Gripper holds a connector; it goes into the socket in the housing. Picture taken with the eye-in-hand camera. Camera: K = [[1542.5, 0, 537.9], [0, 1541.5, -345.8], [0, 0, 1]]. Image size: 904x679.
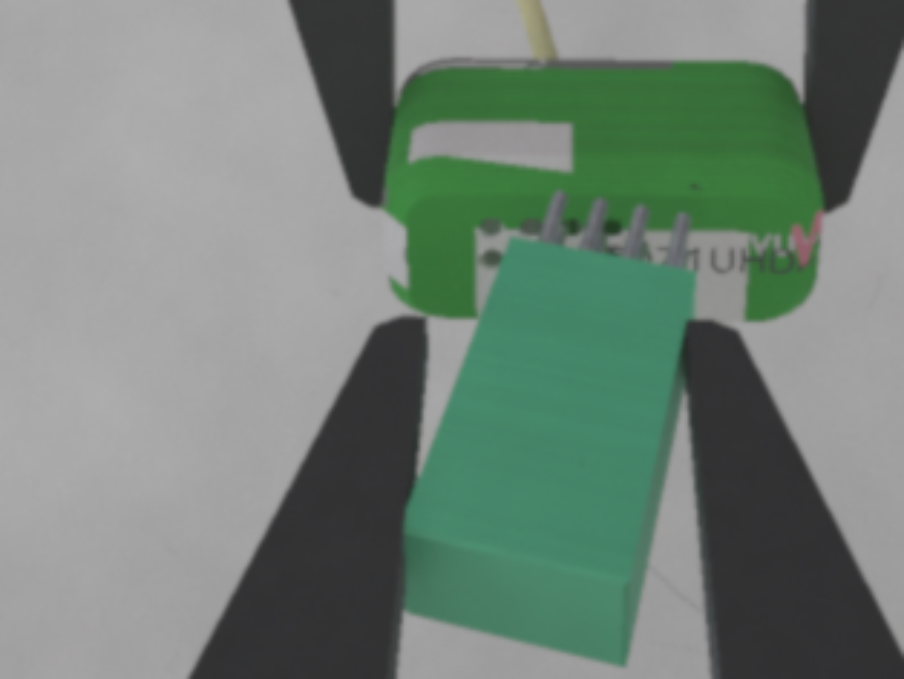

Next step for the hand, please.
Tilt the connector's tail end 14° right, pivoting on its tip. Move the connector 6.0 mm left and 5.5 mm farther from the camera. Then push it straight in.
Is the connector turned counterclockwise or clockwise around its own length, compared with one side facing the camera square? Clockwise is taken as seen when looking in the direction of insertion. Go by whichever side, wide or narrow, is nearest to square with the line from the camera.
counterclockwise
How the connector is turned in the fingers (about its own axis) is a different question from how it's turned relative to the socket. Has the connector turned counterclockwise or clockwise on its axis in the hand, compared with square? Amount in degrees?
0°
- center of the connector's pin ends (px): (621, 225)
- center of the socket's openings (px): (551, 244)
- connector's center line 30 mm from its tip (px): (530, 536)
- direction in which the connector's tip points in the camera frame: [0.25, -0.36, 0.90]
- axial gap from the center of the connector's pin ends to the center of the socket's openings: 3.7 mm
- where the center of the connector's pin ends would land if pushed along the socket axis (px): (619, 194)
